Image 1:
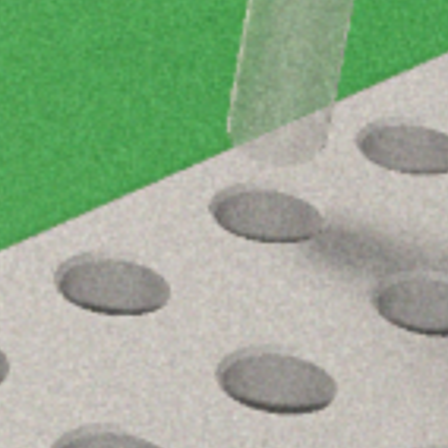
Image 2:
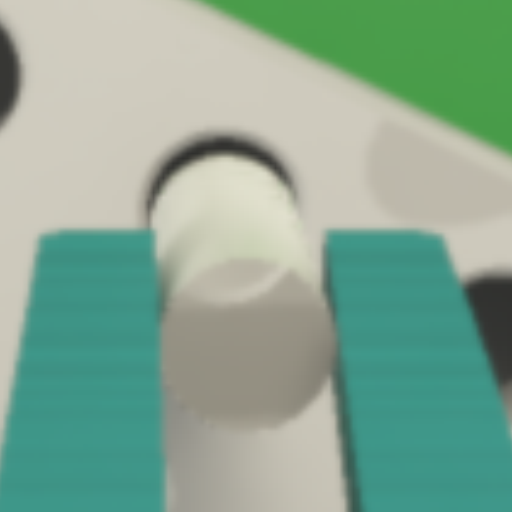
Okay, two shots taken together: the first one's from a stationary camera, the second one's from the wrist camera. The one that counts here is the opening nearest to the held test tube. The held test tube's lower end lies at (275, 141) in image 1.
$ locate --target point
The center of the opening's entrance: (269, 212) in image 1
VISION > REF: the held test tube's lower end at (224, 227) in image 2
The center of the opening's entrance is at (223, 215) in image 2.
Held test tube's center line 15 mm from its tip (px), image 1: (298, 13)
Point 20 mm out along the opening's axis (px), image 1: (288, 39)
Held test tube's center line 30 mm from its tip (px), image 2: (242, 321)
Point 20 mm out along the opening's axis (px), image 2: (236, 251)
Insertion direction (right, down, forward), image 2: [0.00, -0.02, 1.00]
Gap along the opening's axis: 8.4 mm
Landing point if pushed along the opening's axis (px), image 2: (219, 213)
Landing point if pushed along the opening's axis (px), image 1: (267, 213)
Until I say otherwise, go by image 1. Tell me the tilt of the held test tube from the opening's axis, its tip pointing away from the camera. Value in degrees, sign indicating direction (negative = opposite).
1
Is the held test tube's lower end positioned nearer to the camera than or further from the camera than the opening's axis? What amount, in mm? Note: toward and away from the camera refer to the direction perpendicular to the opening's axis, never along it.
Nearer, 0.3 mm
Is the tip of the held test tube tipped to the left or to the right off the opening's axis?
Left
